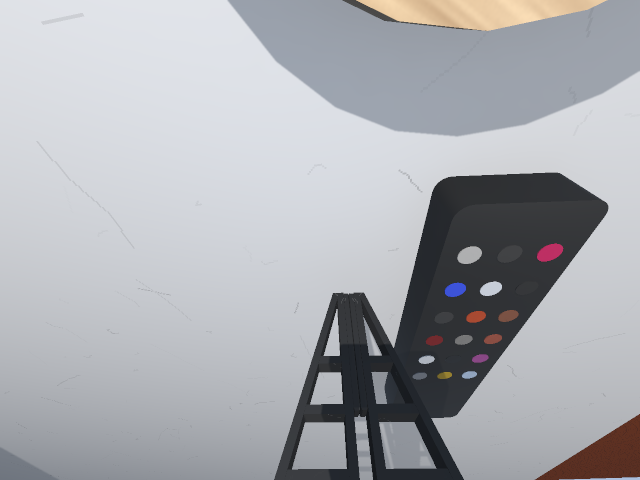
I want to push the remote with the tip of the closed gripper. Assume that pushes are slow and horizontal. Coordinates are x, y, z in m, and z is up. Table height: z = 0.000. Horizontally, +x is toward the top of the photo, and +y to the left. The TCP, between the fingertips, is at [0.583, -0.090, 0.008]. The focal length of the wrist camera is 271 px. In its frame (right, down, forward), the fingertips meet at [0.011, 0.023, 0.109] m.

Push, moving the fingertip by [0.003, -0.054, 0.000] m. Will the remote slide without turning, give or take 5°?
No

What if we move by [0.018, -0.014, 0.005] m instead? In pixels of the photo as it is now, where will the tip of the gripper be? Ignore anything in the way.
[393, 274]
